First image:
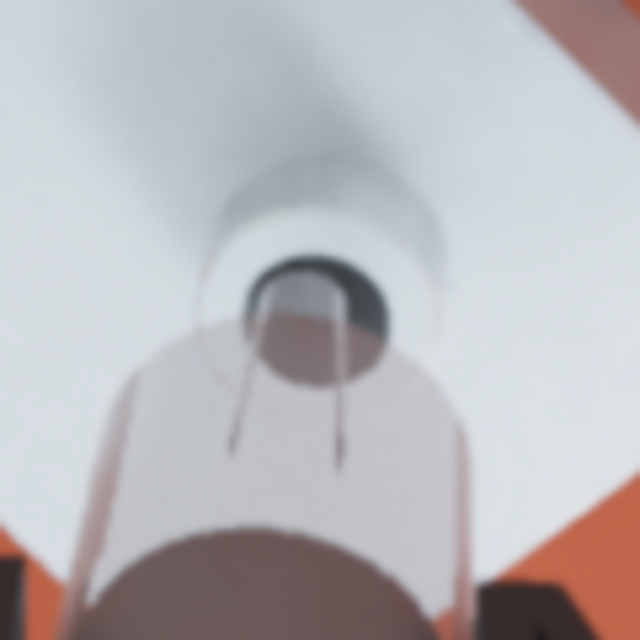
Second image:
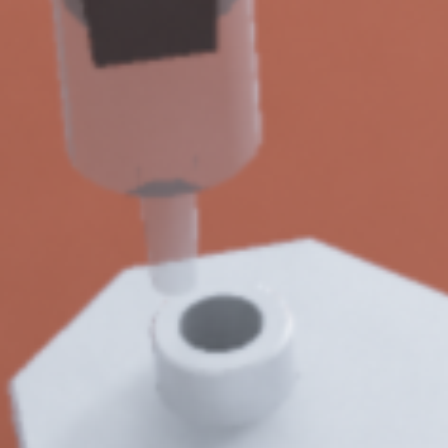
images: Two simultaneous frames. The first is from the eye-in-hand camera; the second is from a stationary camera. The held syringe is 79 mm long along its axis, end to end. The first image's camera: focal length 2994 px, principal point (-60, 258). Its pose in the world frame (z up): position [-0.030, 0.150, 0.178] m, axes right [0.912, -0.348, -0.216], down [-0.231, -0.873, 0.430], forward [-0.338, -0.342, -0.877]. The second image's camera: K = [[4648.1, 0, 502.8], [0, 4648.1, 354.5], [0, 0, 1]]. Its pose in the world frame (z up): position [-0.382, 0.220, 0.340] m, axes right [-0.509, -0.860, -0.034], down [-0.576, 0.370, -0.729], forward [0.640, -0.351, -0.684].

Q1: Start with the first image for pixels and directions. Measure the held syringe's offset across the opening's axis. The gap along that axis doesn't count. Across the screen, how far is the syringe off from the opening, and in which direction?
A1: 1 mm to the left

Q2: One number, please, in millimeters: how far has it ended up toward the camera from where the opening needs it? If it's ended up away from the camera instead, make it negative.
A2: +4 mm

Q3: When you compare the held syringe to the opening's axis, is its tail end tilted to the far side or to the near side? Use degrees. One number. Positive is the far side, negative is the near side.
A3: 1

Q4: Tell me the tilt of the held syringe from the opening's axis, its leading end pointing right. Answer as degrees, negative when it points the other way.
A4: -3
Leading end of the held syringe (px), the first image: (302, 308)
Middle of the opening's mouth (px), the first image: (316, 321)
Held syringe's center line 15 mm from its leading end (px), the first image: (286, 449)
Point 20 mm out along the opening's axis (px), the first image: (275, 496)
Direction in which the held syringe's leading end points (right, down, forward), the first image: [0.16, -0.46, 0.87]
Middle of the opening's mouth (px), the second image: (221, 323)
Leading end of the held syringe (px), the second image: (175, 282)
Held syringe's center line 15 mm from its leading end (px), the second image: (165, 161)
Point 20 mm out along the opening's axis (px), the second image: (205, 172)
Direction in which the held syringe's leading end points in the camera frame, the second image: [0.02, 0.77, 0.64]
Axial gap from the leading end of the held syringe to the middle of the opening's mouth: 7 mm
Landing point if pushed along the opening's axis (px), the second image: (180, 331)
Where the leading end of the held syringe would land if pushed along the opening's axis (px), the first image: (315, 256)

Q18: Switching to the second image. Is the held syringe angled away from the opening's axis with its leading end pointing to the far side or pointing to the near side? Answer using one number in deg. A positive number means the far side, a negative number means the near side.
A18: -3
